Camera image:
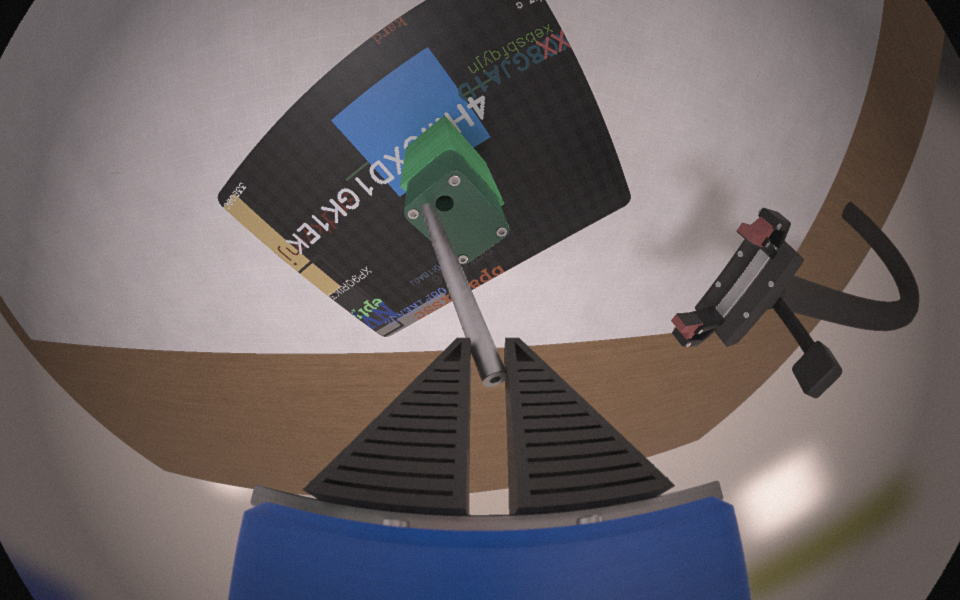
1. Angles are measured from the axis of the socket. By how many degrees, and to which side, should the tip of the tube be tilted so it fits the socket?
9° to the right

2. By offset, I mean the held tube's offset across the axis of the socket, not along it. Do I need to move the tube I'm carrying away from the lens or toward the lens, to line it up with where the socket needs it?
I need to move it away from the lens.

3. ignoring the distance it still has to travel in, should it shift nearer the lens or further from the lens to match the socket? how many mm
further from the lens, 1.9 mm

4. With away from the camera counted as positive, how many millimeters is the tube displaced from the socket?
-1.9 mm

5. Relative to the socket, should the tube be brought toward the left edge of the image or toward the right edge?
It should be brought toward the right edge.

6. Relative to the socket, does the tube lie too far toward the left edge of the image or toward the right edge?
It lies too far toward the left edge.

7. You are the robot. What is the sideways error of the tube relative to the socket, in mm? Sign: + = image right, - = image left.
-8.5 mm
